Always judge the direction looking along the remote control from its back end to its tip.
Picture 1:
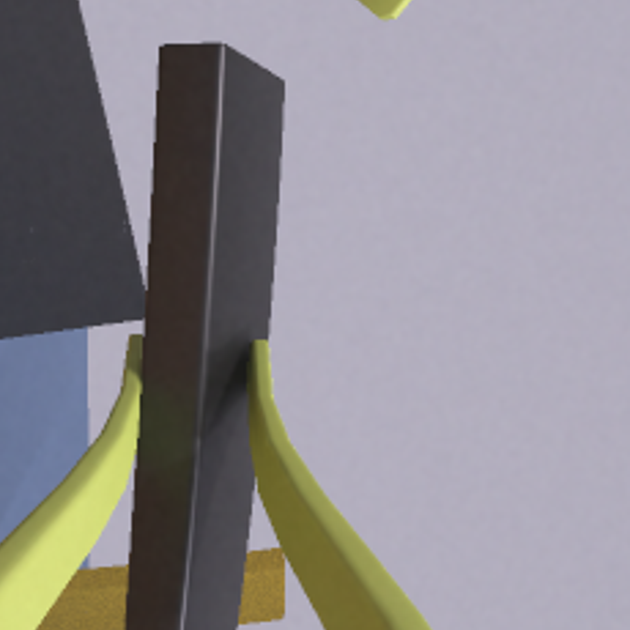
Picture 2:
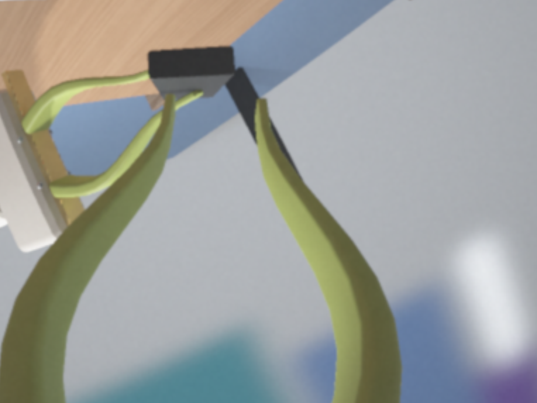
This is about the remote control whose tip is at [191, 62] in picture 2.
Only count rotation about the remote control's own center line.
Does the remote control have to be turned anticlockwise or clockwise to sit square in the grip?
clockwise

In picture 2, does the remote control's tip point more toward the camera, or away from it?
toward

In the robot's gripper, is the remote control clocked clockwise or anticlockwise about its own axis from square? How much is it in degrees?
anticlockwise, 22°
